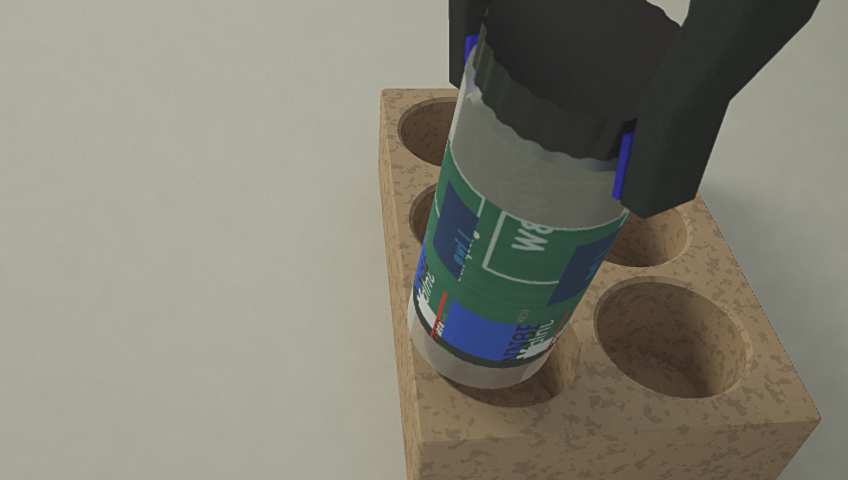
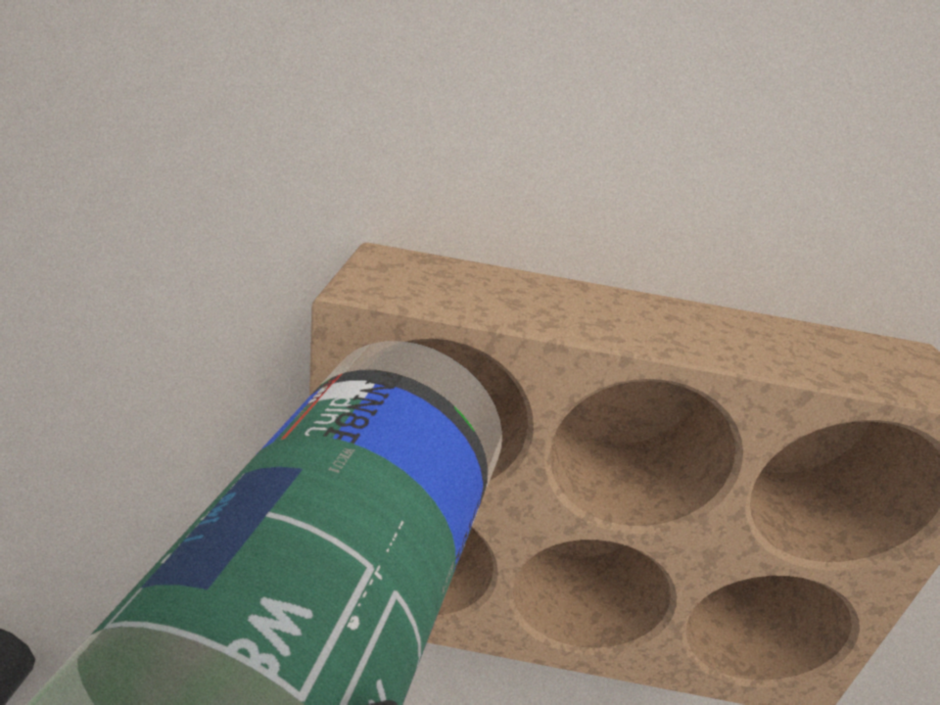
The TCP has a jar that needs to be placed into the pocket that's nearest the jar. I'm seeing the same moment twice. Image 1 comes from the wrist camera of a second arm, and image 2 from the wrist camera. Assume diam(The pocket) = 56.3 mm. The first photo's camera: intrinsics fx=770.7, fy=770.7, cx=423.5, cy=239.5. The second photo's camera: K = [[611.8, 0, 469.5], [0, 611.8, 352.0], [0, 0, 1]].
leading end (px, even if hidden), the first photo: (479, 323)
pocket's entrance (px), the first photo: (505, 339)
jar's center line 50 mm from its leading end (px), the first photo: (513, 237)
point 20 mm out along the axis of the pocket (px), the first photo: (513, 303)
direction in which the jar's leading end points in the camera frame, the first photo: [-0.14, 0.59, 0.80]
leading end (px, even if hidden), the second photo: (414, 418)
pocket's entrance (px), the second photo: (437, 423)
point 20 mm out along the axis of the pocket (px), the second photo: (426, 464)
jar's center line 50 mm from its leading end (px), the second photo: (330, 553)
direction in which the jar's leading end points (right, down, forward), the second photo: [0.28, -0.48, 0.83]
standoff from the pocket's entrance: 16.7 mm
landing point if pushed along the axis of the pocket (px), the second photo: (424, 387)
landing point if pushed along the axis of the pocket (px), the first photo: (474, 353)
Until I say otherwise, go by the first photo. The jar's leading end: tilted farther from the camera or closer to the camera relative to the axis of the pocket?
farther
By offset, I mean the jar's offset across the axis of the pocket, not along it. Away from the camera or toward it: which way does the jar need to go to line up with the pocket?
away
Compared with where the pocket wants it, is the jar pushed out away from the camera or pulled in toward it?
Pulled in
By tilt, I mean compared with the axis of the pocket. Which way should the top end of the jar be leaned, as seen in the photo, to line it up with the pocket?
Left
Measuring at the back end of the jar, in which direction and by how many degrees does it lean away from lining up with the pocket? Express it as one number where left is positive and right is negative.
-6°
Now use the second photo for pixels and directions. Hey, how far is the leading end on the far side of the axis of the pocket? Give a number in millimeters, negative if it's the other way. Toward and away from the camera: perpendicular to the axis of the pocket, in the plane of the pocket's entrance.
-11.6
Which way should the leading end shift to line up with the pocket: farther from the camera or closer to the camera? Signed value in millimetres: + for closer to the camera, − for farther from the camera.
-11.6
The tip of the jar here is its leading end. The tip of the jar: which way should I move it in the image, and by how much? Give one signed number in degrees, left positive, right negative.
9°
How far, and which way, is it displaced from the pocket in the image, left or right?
7.0 mm left
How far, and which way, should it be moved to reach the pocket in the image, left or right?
7.0 mm right
